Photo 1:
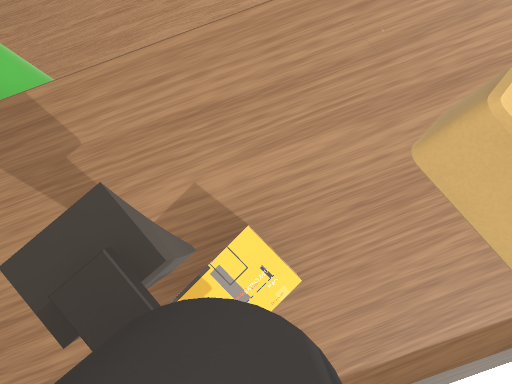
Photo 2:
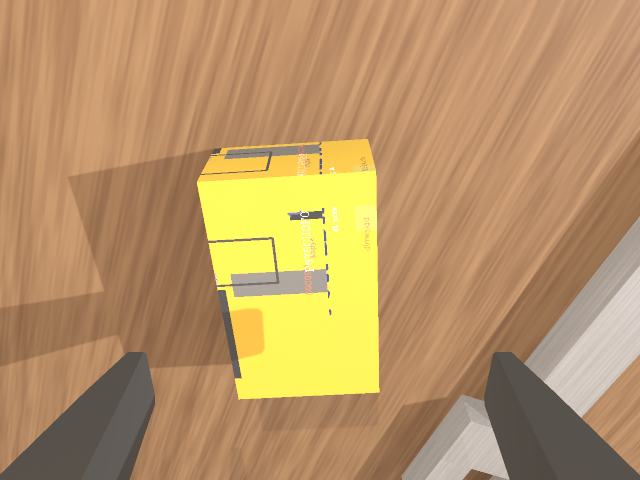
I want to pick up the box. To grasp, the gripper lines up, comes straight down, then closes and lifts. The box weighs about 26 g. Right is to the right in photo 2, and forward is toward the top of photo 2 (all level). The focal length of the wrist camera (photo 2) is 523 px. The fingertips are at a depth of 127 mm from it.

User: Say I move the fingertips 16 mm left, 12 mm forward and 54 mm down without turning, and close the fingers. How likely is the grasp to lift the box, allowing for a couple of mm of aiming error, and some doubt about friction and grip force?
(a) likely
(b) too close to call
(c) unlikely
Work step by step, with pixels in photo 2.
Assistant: Open fingertips: (143, 230) and (398, 230)
Their height above the table: 8 mm
Way in: clear.
The fingers overlap it by 19 mm from their tips.
Width at the pads: 48 mm
Once gripped, the pads press on it about 5° from head-on.
Weight: about 26 g
Center of mass: (300, 275), 13 mm horizontally from the middle of where it's gripped
The pads can hold that.
Answer: a

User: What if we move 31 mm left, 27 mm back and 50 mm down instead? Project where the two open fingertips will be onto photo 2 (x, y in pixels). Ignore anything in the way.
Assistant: (116, 332) and (349, 332)

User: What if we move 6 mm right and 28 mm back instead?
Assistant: (190, 453) and (495, 453)

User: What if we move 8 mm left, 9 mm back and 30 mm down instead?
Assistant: (156, 326) and (427, 326)

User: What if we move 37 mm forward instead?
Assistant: (123, 242) and (516, 242)

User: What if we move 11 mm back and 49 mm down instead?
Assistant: (197, 296) and (442, 296)
